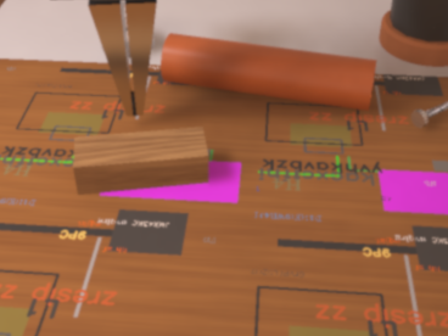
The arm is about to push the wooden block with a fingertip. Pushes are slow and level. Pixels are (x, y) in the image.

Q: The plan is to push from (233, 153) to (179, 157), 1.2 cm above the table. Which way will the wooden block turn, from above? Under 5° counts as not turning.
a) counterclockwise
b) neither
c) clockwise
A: b

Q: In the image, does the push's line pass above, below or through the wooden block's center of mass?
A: Through it

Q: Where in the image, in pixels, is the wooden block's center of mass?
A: (141, 160)
